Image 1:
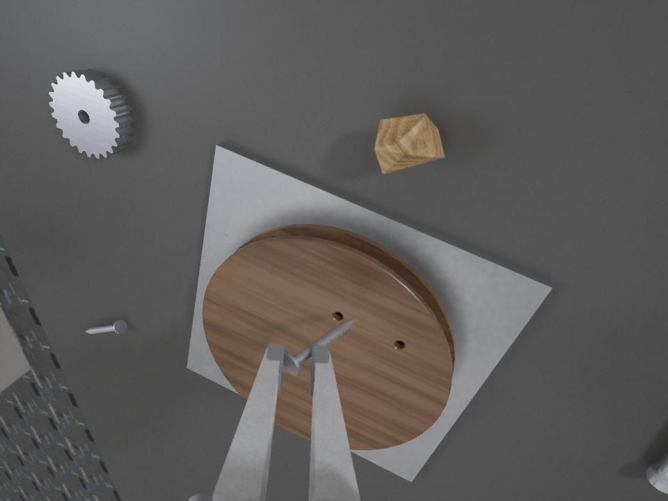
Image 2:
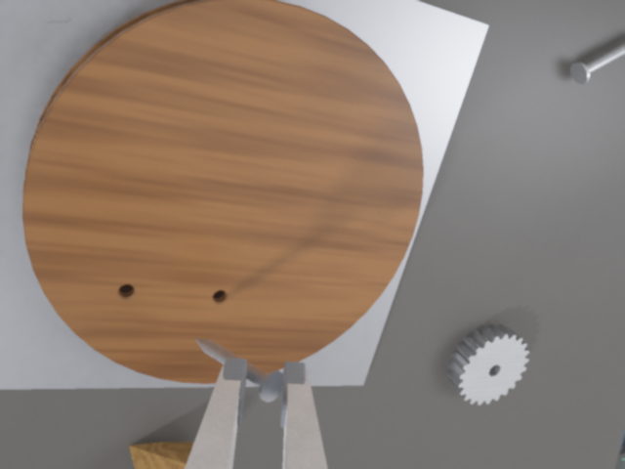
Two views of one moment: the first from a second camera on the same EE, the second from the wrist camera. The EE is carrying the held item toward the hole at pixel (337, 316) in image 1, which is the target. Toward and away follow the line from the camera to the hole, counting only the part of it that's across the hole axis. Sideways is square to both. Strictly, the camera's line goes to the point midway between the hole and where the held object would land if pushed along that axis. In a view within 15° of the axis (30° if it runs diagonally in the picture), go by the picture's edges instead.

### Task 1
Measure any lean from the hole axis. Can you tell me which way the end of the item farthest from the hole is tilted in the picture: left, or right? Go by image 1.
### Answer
Left
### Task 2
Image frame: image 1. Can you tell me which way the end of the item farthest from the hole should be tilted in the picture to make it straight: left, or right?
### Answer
Right
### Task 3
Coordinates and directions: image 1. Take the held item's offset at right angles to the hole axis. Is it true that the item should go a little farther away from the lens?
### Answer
Yes
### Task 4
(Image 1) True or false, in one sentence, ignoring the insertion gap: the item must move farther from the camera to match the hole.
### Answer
True, it must move farther from the camera.
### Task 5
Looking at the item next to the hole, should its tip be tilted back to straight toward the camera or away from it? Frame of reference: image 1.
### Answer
Its tip should be tilted back away from the camera.
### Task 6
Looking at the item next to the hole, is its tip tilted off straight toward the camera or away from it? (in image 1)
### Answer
Its tip is tilted off toward the camera.
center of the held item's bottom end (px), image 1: [355, 318]
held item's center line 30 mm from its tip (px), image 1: [298, 359]
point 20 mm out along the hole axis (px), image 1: [321, 347]
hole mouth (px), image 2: [220, 297]
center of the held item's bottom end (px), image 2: [195, 339]
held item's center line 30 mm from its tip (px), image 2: [263, 380]
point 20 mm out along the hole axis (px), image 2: [236, 331]
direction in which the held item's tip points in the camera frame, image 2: [-0.72, -0.25, 0.64]
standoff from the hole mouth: 8 mm
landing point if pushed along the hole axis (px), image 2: [190, 324]
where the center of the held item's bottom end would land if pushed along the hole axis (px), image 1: [360, 306]
